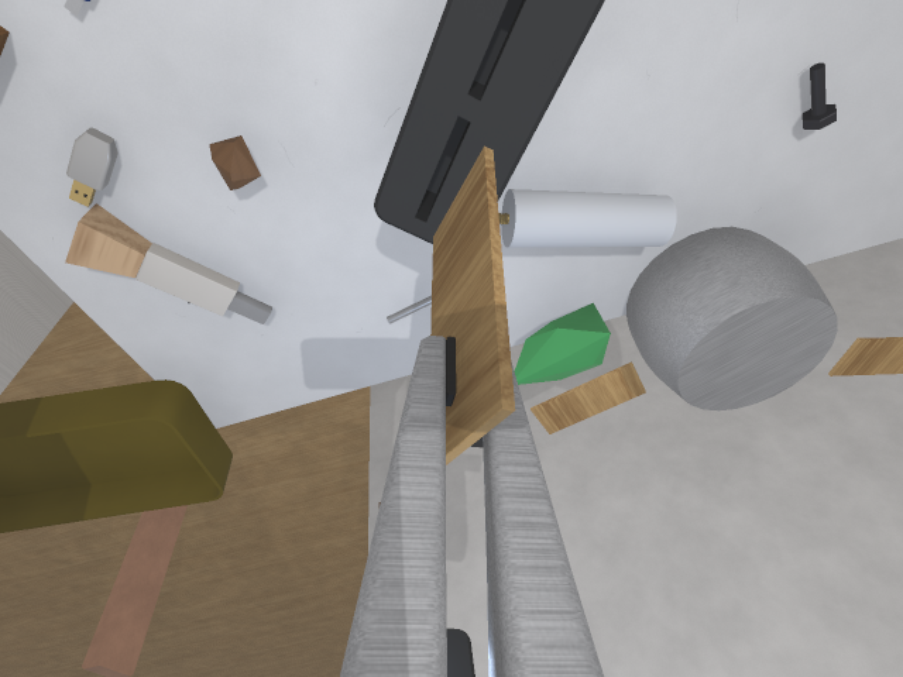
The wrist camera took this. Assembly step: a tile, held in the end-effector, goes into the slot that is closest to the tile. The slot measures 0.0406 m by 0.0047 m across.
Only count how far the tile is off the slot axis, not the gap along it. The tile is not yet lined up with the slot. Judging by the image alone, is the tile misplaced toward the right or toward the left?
Toward the right
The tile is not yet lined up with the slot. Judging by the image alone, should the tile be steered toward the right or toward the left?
Toward the left
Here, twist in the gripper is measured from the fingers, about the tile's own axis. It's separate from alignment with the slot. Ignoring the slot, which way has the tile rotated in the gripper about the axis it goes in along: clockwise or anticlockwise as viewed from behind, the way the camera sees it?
clockwise
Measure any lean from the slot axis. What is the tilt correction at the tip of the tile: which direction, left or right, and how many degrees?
Right, 11°
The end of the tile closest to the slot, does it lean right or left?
It leans left.
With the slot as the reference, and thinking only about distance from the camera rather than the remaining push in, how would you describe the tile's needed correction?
Further from the camera
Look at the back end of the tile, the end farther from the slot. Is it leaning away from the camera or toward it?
Away
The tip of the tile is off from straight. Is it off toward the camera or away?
toward
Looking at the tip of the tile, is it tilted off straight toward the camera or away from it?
Toward
